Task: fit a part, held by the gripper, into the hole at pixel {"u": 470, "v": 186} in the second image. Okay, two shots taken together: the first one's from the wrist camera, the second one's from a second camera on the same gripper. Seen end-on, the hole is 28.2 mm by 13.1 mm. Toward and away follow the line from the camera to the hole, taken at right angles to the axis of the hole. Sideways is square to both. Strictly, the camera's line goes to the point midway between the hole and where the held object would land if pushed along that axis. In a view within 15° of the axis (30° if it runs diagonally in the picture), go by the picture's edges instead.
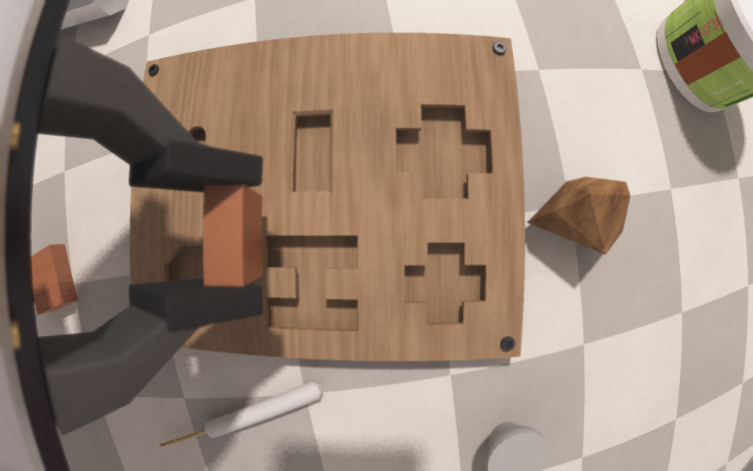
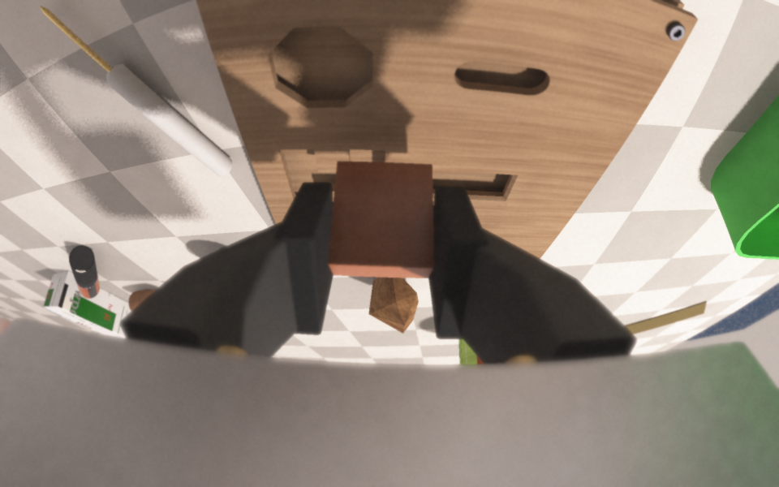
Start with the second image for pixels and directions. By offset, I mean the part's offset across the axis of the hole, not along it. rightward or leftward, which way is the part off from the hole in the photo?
leftward

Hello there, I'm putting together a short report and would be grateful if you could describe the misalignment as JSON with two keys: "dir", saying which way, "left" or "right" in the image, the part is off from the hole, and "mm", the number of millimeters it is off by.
{"dir": "left", "mm": 26.2}

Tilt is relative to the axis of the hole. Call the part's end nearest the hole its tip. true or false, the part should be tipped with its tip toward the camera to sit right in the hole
false

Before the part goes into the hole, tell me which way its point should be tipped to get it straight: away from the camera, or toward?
Away

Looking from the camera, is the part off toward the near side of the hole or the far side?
Near side

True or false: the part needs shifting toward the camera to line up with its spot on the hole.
False

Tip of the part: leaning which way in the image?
Right
